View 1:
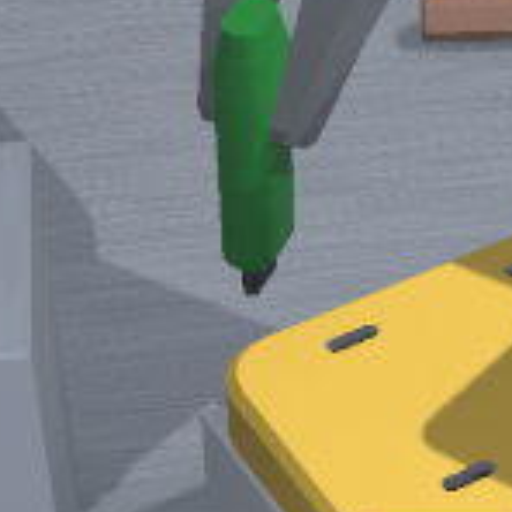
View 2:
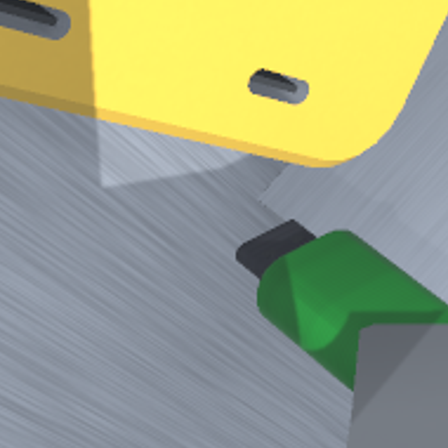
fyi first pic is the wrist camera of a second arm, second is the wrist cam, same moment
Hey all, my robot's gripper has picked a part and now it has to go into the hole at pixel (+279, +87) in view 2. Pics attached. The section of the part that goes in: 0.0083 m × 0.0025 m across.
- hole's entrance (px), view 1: [352, 338]
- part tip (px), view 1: [260, 279]
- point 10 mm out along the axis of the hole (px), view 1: [352, 286]
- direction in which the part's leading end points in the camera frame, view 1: [-0.03, 0.61, 0.79]
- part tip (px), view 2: [265, 239]
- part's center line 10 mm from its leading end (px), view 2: [323, 286]
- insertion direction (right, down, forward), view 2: [-0.65, -0.53, 0.54]
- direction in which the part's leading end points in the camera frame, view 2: [-0.65, -0.53, 0.54]
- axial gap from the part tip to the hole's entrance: 1 mm
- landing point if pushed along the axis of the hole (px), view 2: [257, 233]
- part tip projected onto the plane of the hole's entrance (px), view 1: [260, 286]
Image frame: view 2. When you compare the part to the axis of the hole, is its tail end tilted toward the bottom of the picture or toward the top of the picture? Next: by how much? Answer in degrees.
0°
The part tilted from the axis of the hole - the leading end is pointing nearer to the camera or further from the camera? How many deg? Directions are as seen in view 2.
0°
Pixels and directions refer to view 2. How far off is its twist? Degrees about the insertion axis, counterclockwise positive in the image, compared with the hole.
+35
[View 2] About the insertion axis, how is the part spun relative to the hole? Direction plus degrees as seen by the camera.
CCW 35°
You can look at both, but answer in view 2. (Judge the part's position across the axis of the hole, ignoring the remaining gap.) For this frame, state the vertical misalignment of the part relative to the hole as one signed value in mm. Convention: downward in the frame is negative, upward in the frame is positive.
-14 mm
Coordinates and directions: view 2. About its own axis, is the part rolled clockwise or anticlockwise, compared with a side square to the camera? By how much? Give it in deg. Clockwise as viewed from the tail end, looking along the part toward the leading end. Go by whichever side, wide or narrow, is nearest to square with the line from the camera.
34° clockwise
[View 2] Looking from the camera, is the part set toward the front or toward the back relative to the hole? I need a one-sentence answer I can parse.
It is set toward the back.
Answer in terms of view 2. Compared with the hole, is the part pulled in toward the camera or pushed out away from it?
Pushed out
